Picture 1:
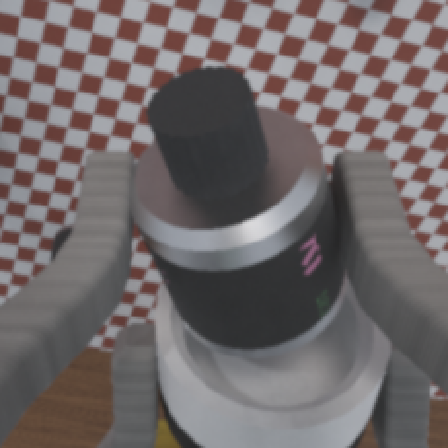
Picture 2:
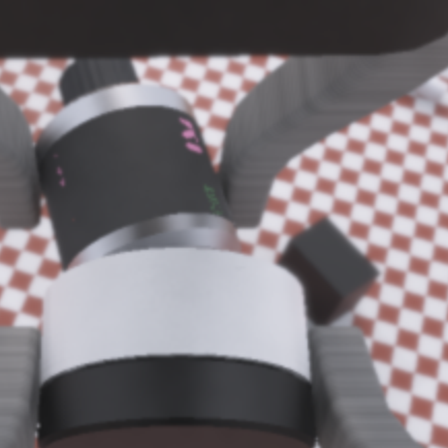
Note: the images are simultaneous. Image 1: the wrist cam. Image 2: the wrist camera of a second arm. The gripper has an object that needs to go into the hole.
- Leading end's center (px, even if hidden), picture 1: (260, 287)
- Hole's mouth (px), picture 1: (270, 316)
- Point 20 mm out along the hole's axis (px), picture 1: (279, 241)
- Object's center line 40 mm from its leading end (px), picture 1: (203, 116)
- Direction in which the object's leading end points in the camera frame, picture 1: [0.29, 0.72, 0.63]
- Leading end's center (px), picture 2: (158, 285)
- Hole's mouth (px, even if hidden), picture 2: (171, 304)
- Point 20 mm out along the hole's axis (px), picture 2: (169, 195)
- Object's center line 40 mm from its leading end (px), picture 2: (100, 91)
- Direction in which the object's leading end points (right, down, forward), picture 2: [0.24, 0.90, -0.36]
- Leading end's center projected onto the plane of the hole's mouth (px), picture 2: (159, 311)
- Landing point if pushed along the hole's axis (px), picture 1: (259, 303)
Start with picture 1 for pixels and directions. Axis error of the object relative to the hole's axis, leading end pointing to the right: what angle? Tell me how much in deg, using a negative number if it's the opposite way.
14
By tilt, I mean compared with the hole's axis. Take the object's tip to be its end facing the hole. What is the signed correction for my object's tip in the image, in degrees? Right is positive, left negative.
-14°
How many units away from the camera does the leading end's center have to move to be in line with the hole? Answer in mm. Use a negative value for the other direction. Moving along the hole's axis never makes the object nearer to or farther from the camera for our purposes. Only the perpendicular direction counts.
-2.5
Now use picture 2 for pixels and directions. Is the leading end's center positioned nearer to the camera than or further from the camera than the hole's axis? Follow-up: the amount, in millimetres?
Further, 2.7 mm
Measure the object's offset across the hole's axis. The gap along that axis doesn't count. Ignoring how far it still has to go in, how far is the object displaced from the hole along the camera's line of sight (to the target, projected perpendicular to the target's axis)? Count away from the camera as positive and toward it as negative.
+2.7 mm
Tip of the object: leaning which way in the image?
Right
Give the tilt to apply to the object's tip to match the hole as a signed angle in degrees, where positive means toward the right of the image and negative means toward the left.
-15°
